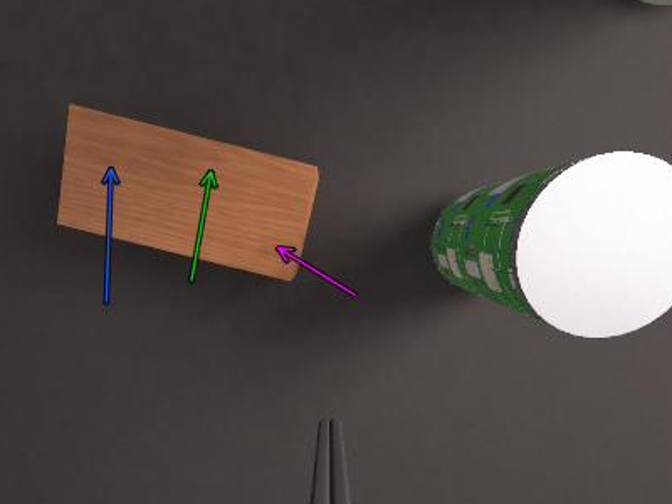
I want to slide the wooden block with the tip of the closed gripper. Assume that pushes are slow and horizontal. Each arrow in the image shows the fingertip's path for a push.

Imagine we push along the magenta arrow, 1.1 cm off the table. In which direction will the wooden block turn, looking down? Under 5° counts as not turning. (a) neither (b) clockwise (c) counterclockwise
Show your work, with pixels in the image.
The push goes from (355, 294) to (278, 248).
In the image, it goes mostly left.
The center of mass is at (198, 199). Projected to the push's height, it's at (204, 200).
The push's line passes through the center of mass.
Pushing left, through the center of mass, slides it with almost no turn.
Answer: a
